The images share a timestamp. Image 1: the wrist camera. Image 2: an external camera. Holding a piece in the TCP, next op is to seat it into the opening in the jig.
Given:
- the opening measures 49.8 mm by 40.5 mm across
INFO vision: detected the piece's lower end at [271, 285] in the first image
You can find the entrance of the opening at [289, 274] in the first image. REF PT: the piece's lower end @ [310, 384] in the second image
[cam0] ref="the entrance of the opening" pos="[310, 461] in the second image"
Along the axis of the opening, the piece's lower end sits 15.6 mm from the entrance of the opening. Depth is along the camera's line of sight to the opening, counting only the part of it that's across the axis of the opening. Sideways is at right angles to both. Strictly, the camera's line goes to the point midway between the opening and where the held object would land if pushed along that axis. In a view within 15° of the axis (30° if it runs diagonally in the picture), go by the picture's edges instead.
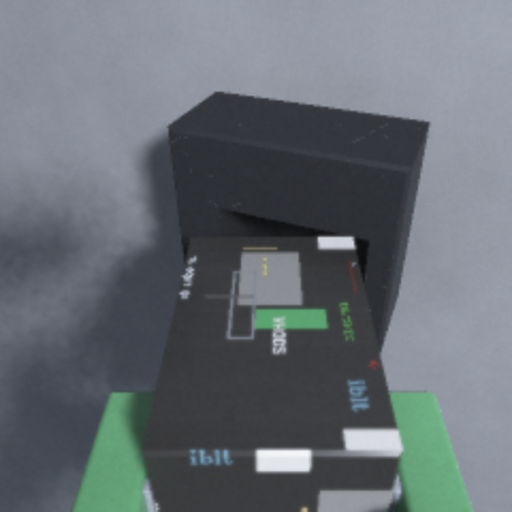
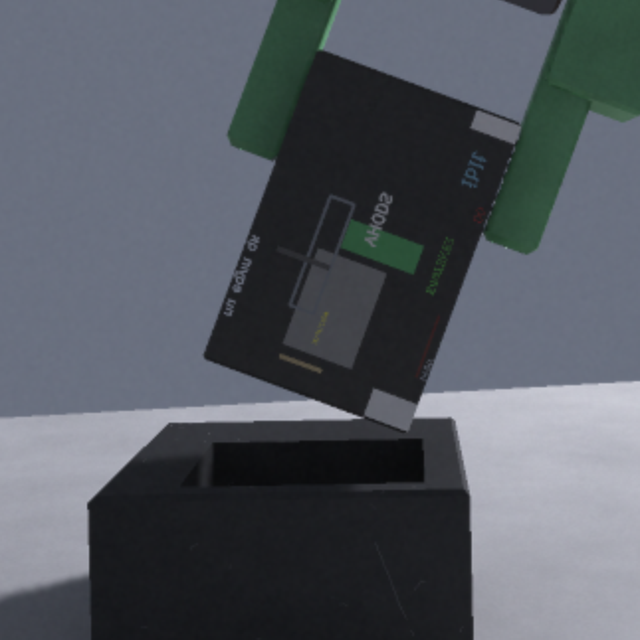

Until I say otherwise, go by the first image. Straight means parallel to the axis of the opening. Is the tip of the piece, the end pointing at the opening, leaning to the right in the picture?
No

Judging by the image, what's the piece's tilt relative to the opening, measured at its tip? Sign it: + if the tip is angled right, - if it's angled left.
-19.1°

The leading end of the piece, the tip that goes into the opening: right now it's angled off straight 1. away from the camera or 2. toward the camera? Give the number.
1

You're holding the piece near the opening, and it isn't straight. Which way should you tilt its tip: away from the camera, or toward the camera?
toward

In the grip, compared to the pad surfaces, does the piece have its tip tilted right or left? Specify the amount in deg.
0.0 degrees

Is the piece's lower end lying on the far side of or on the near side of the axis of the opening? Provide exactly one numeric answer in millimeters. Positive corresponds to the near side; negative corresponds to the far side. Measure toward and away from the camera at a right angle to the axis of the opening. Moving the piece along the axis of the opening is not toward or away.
+6.5

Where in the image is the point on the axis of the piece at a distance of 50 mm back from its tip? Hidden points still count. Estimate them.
[271, 424]

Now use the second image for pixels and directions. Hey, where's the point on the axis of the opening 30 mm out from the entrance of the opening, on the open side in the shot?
[306, 324]

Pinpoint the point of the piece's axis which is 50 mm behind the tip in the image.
[387, 176]

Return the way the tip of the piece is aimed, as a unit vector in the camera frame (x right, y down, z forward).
[-0.35, 0.94, -0.01]

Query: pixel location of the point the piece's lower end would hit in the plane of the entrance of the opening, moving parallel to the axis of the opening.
[312, 453]

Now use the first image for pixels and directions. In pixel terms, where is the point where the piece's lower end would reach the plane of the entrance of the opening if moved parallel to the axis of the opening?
[289, 257]

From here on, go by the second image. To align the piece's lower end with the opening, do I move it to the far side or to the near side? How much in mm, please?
near side, 7.1 mm

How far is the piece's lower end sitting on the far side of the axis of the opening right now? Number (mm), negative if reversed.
+7.1
